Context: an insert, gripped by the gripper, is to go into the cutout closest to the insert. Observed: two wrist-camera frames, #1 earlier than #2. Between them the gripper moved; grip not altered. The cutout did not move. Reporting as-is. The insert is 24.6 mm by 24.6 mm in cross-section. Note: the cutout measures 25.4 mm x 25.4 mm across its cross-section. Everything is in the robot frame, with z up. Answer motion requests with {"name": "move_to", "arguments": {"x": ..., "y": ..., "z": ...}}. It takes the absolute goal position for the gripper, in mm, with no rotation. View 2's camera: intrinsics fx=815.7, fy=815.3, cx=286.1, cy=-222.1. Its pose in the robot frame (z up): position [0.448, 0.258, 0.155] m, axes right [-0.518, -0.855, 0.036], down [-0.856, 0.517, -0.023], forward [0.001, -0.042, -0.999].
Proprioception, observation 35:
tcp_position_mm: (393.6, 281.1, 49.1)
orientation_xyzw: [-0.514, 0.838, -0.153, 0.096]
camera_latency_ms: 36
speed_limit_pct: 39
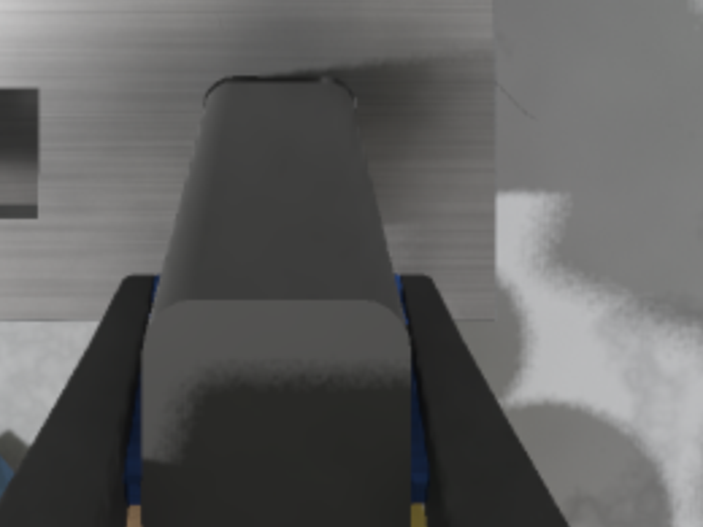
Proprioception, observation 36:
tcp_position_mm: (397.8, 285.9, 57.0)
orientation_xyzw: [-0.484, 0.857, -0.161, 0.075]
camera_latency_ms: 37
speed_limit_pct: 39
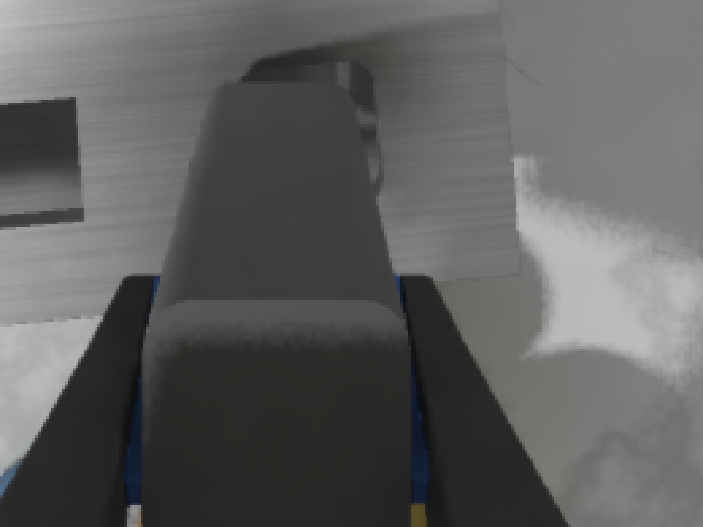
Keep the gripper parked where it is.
{"name": "move_to", "arguments": {"x": 397.8, "y": 285.9, "z": 57.0}}
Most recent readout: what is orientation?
[-0.484, 0.857, -0.161, 0.075]
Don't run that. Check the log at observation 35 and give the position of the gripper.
(393.6, 281.1, 49.1)
